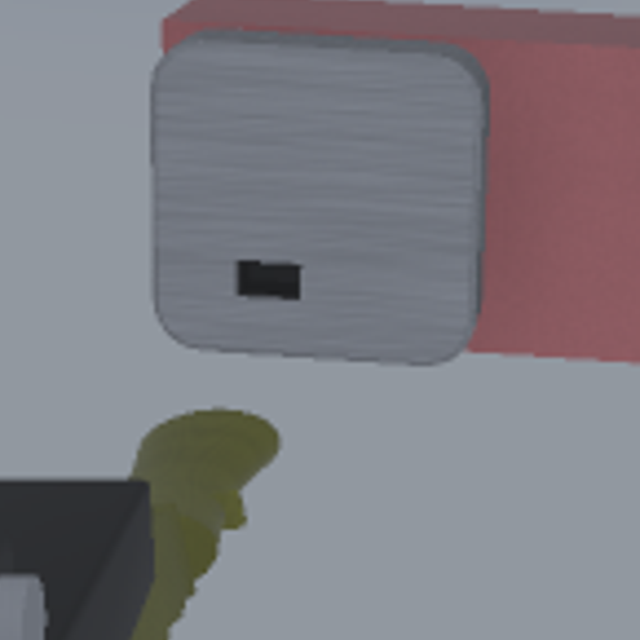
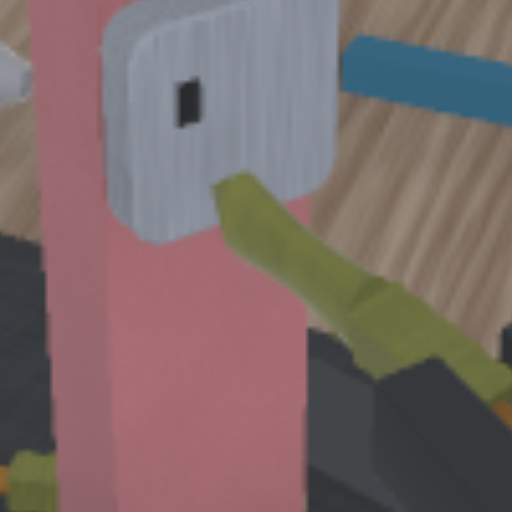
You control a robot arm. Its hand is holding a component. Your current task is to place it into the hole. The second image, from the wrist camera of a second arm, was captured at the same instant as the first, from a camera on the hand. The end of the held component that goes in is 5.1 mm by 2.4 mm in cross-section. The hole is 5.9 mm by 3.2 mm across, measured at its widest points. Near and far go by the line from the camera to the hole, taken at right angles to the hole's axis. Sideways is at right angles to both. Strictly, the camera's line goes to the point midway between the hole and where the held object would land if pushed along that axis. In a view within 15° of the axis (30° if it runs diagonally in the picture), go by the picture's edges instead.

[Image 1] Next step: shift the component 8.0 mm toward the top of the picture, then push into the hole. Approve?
No. Swing the component's tail end 2° toward the bottom of the picture, pivoting on its tip. Turn it 13° clockwise, as seen from its tail end. Then make that move, and push it straight in.
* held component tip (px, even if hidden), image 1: x=220, y=430
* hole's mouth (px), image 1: x=268, y=280
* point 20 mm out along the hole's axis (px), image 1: x=223, y=343
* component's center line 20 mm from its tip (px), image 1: x=168, y=508
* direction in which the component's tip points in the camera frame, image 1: [0.07, -0.28, 0.96]
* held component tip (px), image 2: x=222, y=197
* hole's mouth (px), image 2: x=188, y=103
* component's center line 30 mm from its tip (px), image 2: x=375, y=322
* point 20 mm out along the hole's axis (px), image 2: x=274, y=174
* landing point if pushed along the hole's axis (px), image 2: x=133, y=120
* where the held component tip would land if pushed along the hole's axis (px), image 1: x=267, y=356
